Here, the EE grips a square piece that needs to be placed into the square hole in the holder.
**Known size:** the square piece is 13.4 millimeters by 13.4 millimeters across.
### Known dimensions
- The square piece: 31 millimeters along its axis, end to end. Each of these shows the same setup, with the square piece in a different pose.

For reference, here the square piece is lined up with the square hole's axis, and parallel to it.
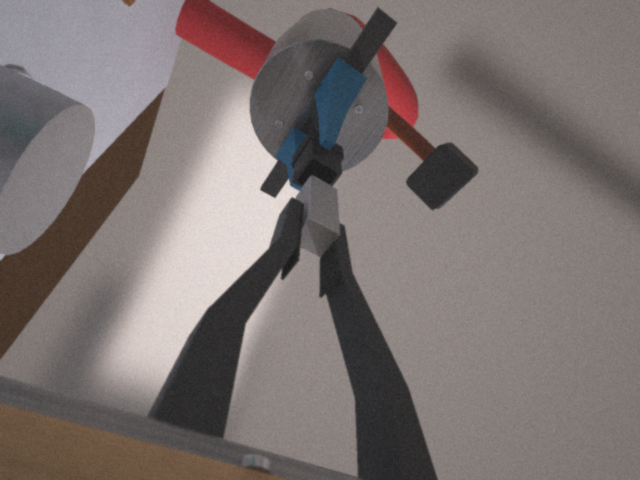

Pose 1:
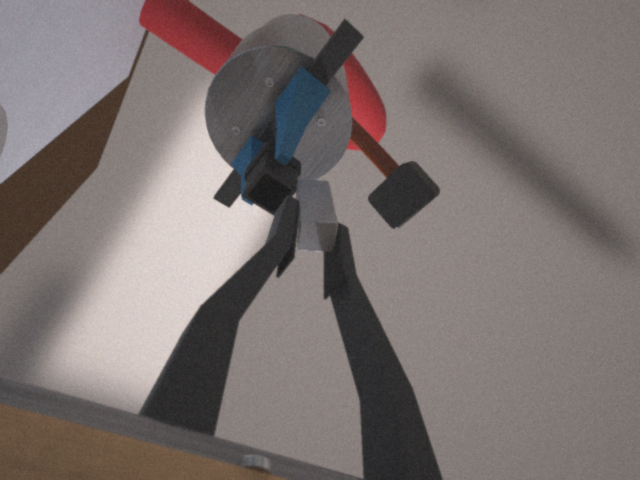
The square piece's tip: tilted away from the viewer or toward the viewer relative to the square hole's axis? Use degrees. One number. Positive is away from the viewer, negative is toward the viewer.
0.9
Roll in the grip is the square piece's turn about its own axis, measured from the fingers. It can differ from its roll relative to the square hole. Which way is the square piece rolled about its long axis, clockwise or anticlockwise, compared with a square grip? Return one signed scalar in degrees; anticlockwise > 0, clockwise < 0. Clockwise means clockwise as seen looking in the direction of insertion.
26.9
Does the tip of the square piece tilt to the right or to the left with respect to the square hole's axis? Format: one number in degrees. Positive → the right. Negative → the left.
-2.6
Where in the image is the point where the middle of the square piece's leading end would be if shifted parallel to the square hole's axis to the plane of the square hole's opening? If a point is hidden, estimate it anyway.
[311, 193]

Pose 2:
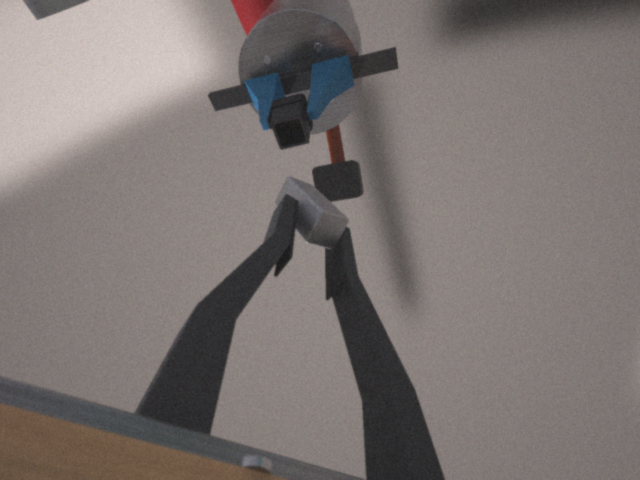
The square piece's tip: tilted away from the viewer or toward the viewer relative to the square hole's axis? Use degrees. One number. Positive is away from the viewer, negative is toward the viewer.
12.1
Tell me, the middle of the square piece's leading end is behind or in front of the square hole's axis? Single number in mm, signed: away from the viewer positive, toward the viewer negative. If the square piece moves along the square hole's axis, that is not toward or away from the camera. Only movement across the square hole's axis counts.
-2
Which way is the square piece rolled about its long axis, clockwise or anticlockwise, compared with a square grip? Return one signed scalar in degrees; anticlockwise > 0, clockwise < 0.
4.8
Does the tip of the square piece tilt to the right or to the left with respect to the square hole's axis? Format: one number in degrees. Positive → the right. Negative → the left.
-25.1
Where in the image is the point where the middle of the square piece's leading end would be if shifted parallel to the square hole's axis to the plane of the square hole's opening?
[298, 130]
